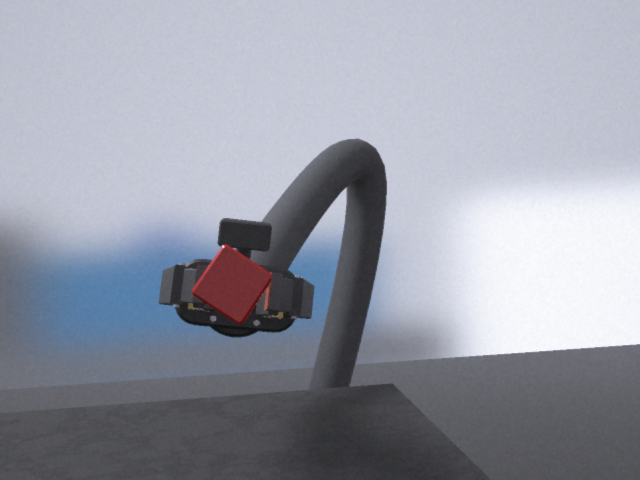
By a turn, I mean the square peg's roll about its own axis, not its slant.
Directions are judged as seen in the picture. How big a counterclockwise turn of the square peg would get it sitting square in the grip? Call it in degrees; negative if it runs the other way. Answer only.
27
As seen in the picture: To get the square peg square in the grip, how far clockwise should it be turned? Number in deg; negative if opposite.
-27
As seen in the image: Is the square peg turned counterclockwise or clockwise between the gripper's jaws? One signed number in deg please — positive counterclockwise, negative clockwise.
-27
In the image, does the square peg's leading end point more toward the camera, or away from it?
toward
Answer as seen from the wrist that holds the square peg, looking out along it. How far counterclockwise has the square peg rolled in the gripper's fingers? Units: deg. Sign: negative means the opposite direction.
27
